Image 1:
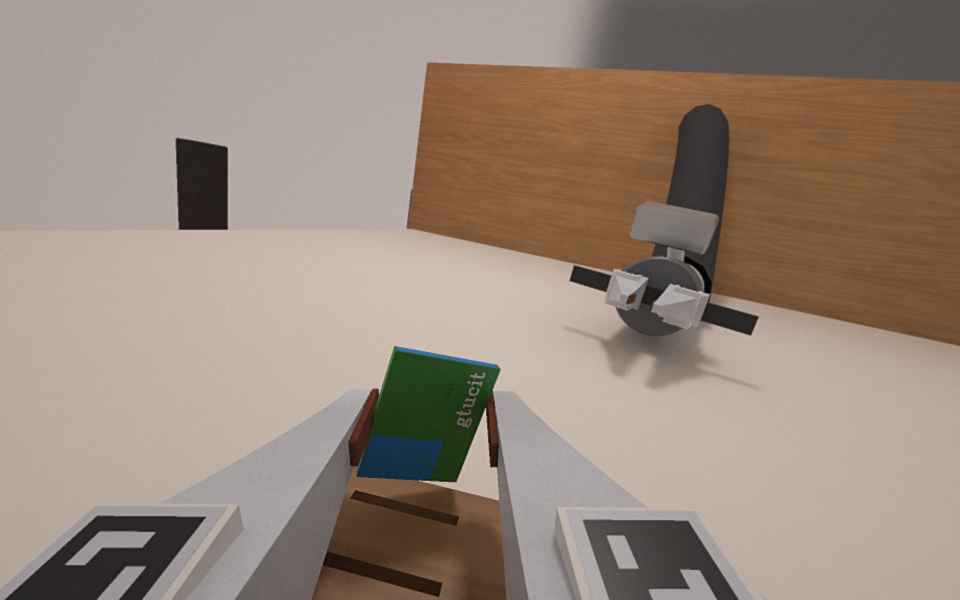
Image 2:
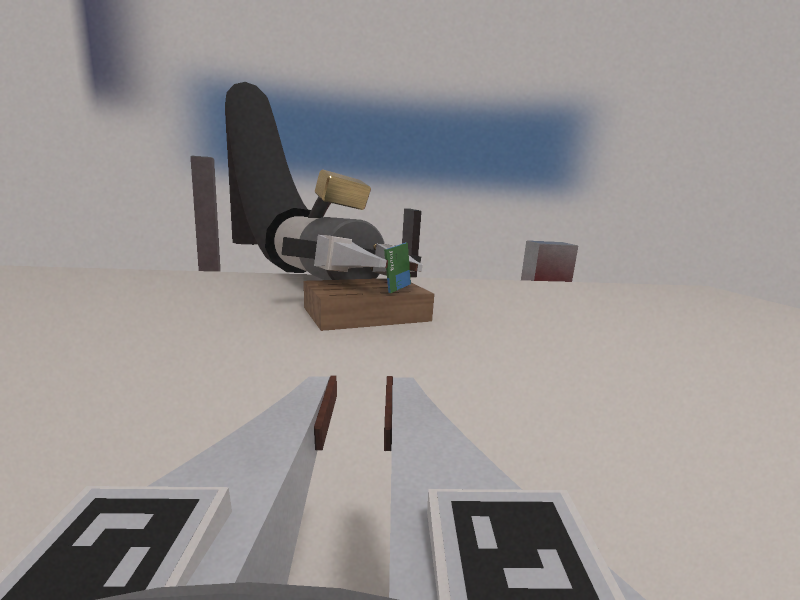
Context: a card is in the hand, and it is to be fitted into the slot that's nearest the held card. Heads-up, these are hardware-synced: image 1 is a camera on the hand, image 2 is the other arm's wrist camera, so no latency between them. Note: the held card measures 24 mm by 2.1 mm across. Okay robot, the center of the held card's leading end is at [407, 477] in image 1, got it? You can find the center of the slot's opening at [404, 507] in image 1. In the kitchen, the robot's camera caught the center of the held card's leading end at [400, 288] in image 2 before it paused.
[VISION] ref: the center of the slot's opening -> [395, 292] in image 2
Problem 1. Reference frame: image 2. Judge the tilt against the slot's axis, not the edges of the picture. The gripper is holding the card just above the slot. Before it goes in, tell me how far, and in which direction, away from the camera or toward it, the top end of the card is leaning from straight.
5 degrees, toward the camera
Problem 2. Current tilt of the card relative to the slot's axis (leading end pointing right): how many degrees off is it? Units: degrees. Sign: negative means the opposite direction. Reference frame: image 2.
+8
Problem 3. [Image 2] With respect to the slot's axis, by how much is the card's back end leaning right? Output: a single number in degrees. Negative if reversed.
-8
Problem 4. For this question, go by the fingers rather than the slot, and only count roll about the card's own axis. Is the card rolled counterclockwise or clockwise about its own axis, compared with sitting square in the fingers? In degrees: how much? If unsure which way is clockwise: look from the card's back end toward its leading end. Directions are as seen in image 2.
17° counterclockwise
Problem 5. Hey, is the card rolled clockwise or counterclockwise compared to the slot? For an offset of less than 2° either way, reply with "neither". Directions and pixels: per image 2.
counterclockwise
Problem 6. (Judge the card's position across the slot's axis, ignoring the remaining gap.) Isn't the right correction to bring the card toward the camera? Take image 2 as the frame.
No
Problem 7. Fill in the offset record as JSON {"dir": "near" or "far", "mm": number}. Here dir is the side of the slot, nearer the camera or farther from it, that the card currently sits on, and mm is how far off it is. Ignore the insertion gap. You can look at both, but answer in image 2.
{"dir": "near", "mm": 3.8}
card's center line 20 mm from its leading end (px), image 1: [433, 405]
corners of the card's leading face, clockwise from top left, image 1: [355, 470], [454, 476], [456, 483], [356, 477]
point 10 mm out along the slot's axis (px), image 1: [409, 470]
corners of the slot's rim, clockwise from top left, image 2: [379, 292], [409, 291], [411, 292], [381, 293]
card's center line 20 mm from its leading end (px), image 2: [397, 262]
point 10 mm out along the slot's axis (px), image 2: [396, 279]
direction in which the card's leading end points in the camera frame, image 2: [0.09, 0.94, 0.33]
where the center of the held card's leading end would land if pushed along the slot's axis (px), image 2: [399, 293]
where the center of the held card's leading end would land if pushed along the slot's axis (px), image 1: [405, 491]
